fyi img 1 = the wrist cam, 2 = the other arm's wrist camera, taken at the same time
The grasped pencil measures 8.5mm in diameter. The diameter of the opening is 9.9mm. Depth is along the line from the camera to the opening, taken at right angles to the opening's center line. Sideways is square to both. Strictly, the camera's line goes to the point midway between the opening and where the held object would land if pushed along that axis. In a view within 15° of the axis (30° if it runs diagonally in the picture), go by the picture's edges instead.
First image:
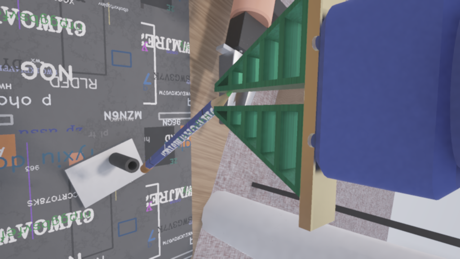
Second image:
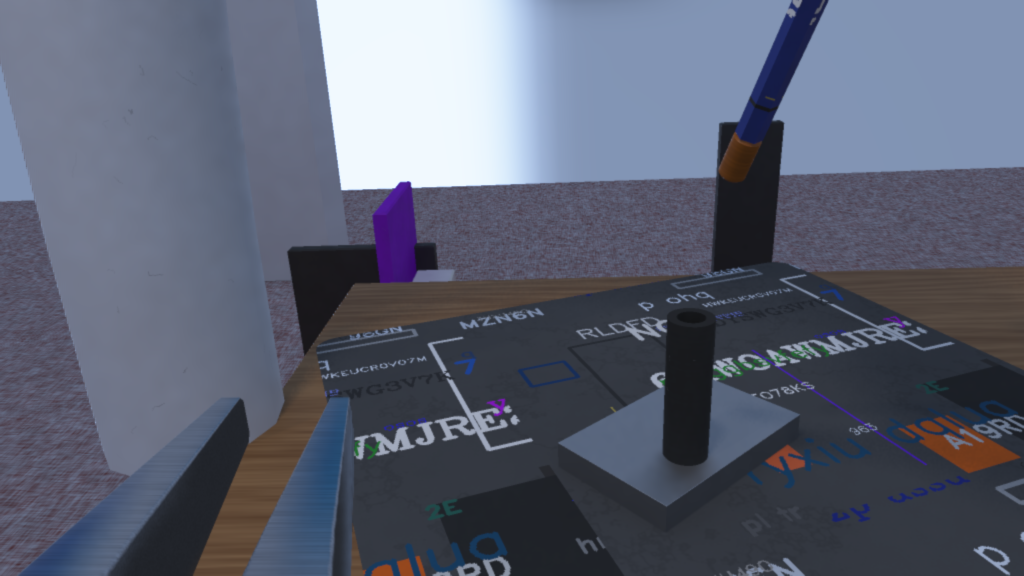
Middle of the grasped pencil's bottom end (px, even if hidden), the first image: (144, 169)
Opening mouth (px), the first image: (132, 165)
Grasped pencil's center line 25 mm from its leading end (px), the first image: (153, 161)
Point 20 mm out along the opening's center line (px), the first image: (140, 168)
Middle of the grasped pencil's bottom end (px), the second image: (730, 176)
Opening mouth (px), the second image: (691, 317)
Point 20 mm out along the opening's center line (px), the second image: (694, 261)
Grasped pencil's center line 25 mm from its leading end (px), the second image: (762, 105)
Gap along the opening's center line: 48.5 mm
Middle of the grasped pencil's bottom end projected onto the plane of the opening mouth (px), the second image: (721, 319)
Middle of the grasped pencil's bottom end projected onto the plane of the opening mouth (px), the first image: (124, 161)
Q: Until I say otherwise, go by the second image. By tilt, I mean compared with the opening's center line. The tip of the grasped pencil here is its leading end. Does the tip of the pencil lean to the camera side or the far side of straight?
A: It leans to the far side, by 20°.
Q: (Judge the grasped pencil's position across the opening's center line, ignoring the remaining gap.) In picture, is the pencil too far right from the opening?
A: Yes
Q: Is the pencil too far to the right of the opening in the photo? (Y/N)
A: Y
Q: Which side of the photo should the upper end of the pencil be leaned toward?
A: The left.
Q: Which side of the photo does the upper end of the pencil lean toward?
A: The right.
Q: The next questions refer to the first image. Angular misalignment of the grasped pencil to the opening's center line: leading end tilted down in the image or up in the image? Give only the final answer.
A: Down
